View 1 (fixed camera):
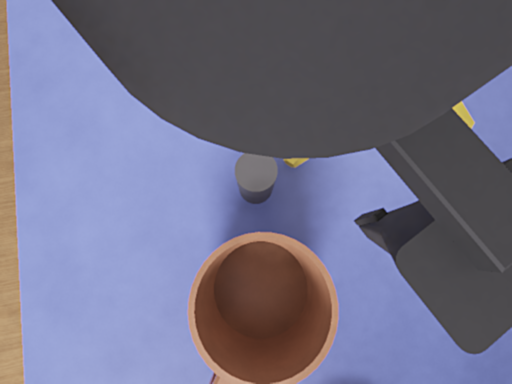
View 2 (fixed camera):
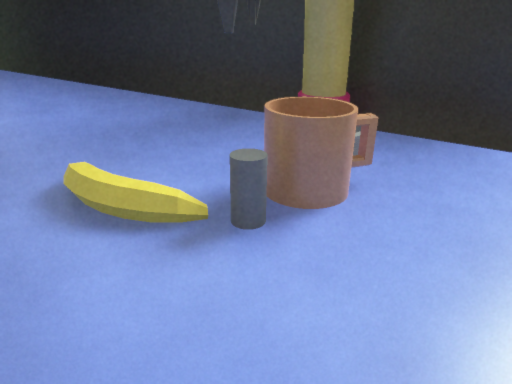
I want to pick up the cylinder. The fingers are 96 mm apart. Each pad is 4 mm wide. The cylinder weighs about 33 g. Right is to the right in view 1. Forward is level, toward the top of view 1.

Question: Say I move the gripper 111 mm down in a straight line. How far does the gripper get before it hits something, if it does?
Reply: About 98 mm
